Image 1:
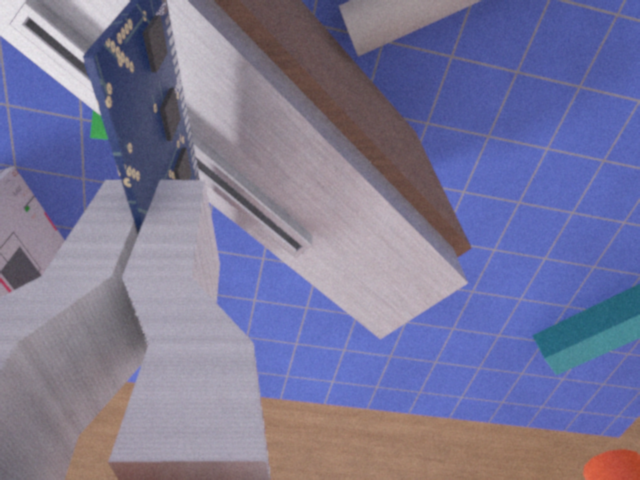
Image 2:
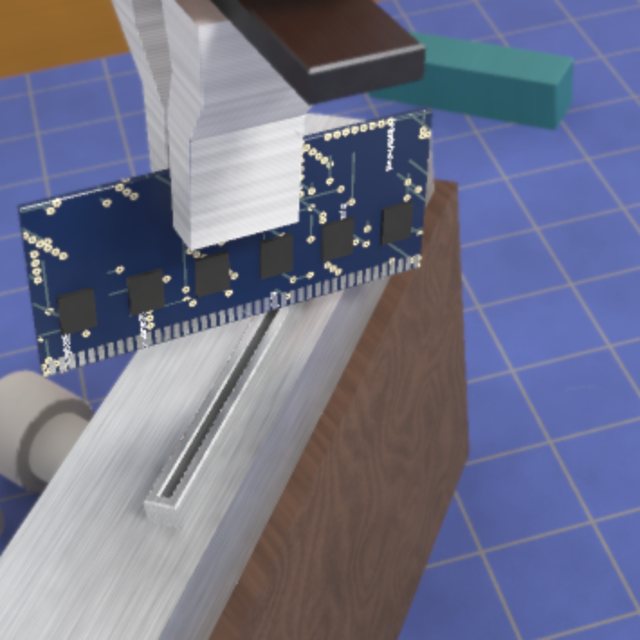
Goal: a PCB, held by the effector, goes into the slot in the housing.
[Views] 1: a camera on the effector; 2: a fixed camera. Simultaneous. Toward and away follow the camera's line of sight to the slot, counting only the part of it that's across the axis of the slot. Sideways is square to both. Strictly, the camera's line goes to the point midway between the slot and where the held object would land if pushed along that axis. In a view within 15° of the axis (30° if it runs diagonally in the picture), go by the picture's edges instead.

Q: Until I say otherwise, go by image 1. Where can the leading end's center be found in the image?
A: (193, 160)
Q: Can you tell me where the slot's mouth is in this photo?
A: (182, 151)
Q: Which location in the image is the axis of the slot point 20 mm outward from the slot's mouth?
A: (165, 190)
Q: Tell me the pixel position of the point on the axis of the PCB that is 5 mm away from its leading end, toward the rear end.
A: (189, 172)
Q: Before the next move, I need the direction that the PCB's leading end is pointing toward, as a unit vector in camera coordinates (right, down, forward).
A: [-0.01, -0.67, 0.74]
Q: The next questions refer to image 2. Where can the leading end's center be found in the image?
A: (240, 317)
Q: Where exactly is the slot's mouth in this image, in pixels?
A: (251, 346)
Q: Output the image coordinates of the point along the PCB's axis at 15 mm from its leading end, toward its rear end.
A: (239, 260)
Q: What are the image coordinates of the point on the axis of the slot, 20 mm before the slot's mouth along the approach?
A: (237, 272)
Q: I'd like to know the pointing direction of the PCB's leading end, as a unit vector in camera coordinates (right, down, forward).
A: [-0.05, 0.77, 0.64]
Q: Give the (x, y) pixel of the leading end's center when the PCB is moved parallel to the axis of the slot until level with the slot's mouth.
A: (244, 336)
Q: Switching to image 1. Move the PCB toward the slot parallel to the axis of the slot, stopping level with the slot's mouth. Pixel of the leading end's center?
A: (197, 151)
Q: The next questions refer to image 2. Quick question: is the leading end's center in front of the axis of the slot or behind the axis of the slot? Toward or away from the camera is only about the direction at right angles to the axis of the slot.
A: Behind
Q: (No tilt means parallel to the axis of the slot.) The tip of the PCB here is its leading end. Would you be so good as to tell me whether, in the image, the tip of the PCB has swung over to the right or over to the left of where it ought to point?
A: It has swung 7° over to the left.
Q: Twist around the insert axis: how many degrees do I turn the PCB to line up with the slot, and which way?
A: 43°, counterclockwise
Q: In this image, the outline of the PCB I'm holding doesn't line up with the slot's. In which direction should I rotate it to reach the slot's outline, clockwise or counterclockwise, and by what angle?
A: Counterclockwise, 43°.
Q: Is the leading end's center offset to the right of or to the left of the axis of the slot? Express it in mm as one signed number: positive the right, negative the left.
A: -1.0
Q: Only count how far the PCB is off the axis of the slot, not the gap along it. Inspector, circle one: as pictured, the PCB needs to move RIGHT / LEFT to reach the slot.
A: Right
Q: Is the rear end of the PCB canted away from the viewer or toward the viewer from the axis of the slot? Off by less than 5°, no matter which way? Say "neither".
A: neither
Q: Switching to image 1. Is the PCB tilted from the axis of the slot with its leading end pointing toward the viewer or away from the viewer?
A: Toward
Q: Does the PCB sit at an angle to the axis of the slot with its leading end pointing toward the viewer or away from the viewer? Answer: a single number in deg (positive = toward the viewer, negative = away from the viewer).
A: 7
